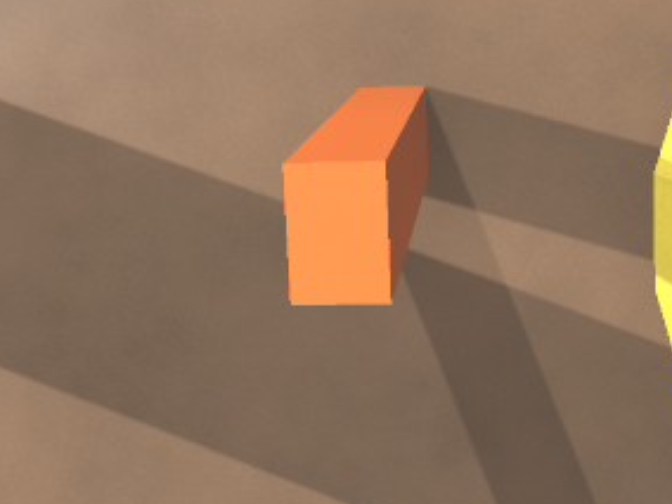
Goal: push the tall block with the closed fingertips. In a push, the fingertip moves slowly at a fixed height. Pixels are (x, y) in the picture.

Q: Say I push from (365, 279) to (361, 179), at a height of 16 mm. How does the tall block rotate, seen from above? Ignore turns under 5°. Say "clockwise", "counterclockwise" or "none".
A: clockwise

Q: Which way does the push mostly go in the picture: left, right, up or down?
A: up
